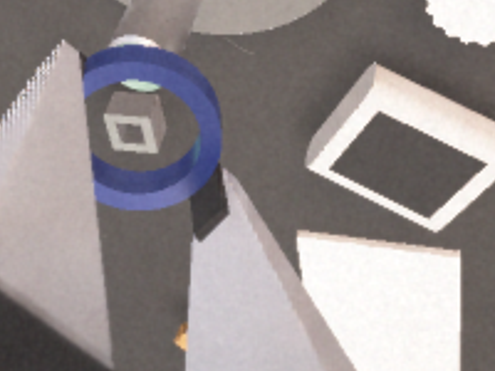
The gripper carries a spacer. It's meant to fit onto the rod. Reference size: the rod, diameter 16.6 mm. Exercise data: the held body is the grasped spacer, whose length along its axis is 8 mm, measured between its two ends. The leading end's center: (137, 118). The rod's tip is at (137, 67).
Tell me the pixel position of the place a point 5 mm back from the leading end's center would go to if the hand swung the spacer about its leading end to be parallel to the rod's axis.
(130, 135)
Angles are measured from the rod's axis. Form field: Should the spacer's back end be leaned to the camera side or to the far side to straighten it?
The back end should be leaned 17.2° to the far side.
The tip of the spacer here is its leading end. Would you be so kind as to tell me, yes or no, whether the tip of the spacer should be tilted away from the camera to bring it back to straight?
No
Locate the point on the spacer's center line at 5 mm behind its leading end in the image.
(135, 131)
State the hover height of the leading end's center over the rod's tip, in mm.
12.5
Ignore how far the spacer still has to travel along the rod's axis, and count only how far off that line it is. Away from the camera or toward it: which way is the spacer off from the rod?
away
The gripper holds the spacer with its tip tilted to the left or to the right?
The tip is tilted to the left.
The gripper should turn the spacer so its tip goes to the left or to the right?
So the tip goes to the right.
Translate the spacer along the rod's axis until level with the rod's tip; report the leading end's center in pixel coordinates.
(153, 79)
